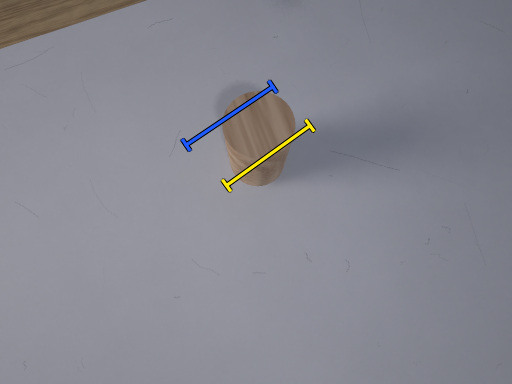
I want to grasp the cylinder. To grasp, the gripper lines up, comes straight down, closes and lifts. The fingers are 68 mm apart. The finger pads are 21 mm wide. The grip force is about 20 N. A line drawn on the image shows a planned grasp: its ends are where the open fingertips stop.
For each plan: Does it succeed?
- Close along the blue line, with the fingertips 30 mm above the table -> No
